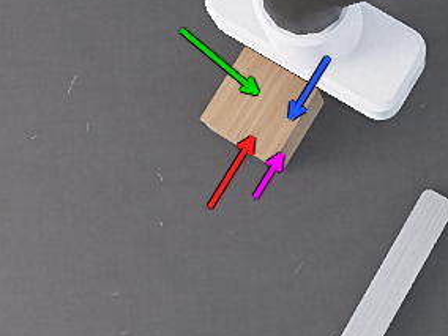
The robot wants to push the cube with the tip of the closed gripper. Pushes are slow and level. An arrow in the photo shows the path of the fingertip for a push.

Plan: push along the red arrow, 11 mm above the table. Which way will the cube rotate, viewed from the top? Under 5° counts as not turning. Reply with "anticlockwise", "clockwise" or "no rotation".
no rotation
